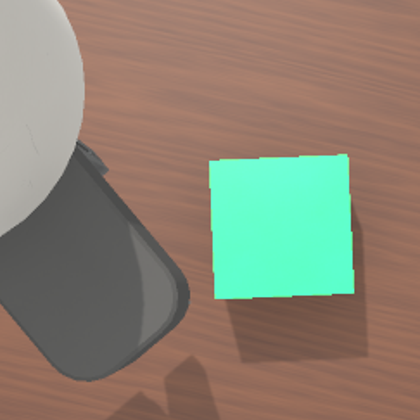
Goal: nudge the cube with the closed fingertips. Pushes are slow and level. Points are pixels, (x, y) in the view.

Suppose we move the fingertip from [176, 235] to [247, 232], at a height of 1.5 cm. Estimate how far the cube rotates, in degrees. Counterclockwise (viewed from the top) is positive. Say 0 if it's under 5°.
0

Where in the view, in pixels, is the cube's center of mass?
[281, 230]

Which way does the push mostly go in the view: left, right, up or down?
right
